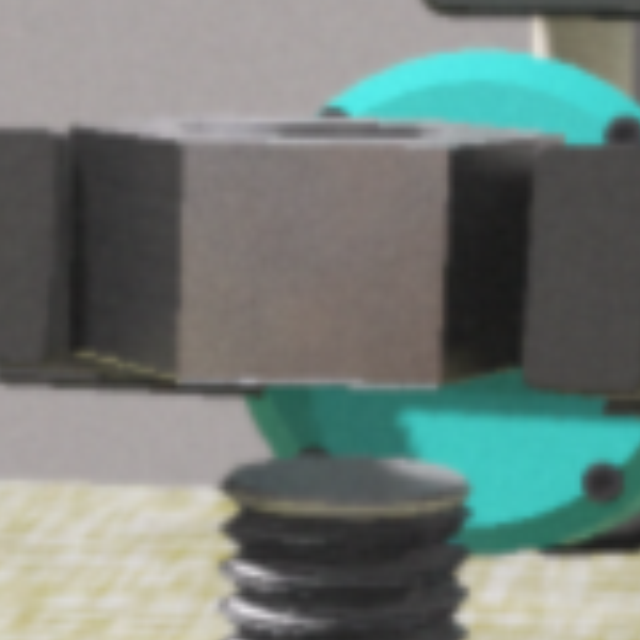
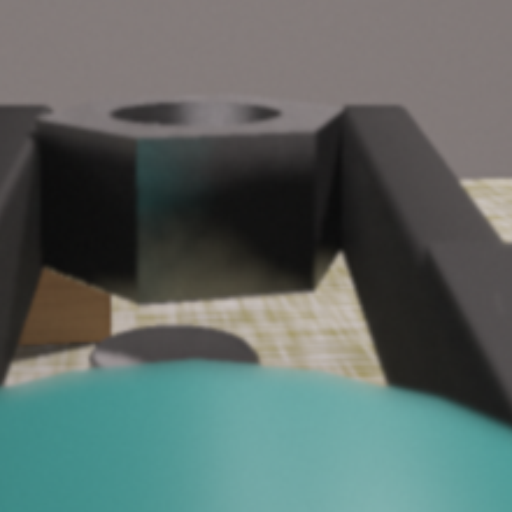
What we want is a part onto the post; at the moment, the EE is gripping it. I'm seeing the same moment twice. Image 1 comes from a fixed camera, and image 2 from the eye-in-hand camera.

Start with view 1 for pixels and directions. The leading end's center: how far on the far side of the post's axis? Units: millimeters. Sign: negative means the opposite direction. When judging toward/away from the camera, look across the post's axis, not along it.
-3.8
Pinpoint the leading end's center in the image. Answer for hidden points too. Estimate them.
(307, 356)
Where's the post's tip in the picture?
(346, 476)
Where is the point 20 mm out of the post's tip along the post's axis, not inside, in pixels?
(352, 260)
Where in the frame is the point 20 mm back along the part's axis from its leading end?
(314, 134)
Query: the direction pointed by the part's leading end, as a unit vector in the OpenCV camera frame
[-0.01, 0.97, 0.22]
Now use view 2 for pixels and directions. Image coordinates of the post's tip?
(173, 350)
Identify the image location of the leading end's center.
(195, 257)
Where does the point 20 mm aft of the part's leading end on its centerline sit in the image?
(195, 115)
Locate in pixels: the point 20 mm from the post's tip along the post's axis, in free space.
(173, 204)
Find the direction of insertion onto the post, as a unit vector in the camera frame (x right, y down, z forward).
[0.00, 1.00, 0.01]
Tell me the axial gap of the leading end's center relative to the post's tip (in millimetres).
11.7 mm
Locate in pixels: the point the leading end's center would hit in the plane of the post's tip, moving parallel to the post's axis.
(195, 339)
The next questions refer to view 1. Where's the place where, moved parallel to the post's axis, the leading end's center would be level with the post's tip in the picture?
(304, 482)
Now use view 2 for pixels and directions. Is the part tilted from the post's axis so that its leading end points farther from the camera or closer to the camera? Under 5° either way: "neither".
neither
